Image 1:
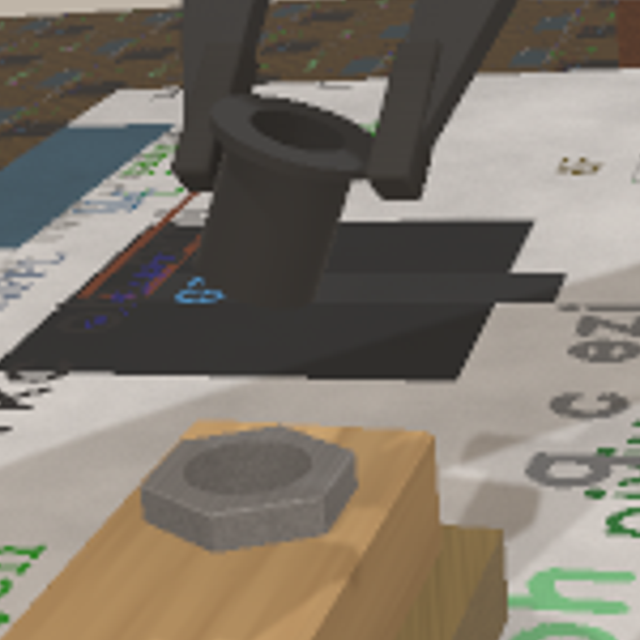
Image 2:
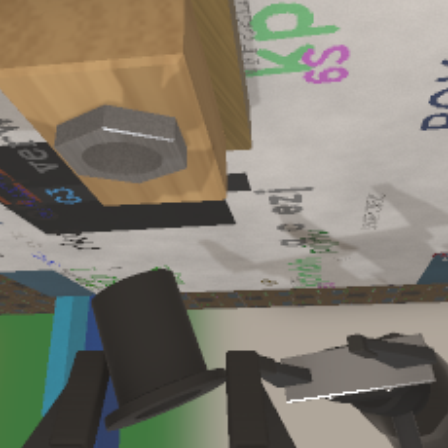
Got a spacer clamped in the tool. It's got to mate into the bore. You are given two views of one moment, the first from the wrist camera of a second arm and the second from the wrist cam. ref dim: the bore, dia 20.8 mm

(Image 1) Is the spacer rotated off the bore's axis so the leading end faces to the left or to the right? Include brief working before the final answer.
Leading end at [255, 277]
20 mm back along its center line: [289, 160]
If it were straight, that would be at [242, 151]
The difference has a component of 45.4 px to the right
At about 6.72 px/mm, that's 45.4 / 6.72 = 6.8 mm
Its back end leans asin(6.8 / 20) = 20° that way, so its leading end points to the left
So: Left
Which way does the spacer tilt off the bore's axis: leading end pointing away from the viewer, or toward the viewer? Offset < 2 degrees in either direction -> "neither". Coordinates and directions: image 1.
Away
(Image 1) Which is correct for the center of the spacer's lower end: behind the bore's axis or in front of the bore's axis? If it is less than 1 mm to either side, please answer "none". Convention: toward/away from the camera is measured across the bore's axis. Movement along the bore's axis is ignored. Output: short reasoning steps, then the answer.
Image 1: leading end at [255, 277], bore at [247, 467]
Image 2: leading end at [133, 288], bore at [122, 159]
Let g be the gap along the axis, d the offset away from image 1's camera, and s the offset to the right in image 1
s ≈ 4.3 mm
In image 1 it looks 28.6 mm out along the axis: 0.91 g + 0.4 d = 28.6
In image 2 it looks 29.1 mm out along the axis: 0.92 g - 0.31 d - 0.25 s = 29.1
Solving: g = 32.2 mm, d = -1.8 mm
So: In front
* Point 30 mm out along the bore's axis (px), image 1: [228, 290]
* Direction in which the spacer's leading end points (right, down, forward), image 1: [-0.21, 0.88, 0.43]
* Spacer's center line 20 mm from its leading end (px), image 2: [161, 380]
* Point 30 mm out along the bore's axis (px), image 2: [113, 279]
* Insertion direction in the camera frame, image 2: [0.01, -0.87, 0.50]
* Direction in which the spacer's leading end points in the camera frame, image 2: [-0.35, -0.78, 0.51]
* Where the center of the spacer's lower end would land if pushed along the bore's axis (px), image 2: [140, 158]
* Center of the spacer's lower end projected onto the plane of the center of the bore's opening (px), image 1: [274, 469]
